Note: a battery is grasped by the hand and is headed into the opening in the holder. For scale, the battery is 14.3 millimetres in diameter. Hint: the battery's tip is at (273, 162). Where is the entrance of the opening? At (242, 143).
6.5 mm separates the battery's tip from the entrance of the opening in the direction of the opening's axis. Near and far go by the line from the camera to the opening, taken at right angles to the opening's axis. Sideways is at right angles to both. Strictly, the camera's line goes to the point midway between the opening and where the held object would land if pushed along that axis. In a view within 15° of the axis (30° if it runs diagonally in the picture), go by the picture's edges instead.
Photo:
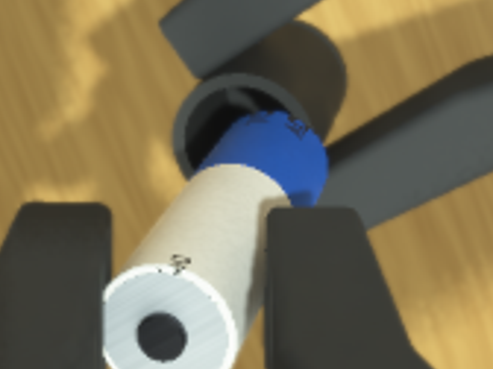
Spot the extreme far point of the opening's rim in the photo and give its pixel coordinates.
(214, 191)
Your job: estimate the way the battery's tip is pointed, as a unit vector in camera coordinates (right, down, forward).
[0.25, -0.28, 0.93]
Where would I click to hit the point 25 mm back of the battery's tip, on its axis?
(226, 236)
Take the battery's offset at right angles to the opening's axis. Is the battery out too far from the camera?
No
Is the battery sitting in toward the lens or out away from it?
in
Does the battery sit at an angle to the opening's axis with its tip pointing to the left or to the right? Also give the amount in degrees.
1.4° right
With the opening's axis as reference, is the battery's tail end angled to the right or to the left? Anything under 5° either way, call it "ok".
ok
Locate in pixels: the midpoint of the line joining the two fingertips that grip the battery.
(188, 273)
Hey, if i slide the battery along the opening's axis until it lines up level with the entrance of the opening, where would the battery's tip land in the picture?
(282, 146)
